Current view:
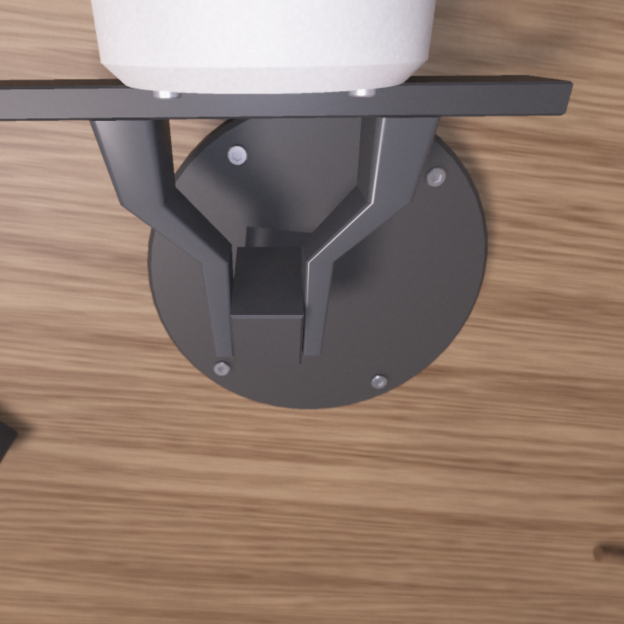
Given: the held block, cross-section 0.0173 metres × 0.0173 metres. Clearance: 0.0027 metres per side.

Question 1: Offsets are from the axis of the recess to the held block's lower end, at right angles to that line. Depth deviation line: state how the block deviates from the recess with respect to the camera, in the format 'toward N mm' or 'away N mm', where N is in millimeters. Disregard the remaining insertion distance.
toward 1.7 mm

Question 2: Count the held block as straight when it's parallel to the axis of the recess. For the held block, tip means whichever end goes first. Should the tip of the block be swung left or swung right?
It should be swung left.

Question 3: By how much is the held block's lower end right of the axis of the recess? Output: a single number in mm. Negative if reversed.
-3.6

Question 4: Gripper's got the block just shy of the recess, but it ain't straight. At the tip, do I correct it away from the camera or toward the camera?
Away

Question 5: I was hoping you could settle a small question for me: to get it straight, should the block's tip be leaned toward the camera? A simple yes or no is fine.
No

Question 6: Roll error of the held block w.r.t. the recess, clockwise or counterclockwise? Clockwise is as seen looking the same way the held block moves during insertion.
Counterclockwise

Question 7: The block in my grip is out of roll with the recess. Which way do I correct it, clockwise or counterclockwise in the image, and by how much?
Clockwise, by 7°.

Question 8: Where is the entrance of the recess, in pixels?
[281, 266]

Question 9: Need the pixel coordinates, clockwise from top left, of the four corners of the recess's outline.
[246, 226], [324, 234], [312, 303], [240, 296]

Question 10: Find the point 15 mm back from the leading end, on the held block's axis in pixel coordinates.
[268, 305]

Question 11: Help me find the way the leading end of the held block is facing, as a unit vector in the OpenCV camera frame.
[0.01, -0.70, 0.72]

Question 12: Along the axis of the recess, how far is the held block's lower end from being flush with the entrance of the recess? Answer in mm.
6.4 mm

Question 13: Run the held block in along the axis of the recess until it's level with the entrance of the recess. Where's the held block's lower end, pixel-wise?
[268, 261]

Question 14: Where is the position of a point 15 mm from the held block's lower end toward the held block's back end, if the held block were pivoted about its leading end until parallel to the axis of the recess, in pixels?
[269, 294]
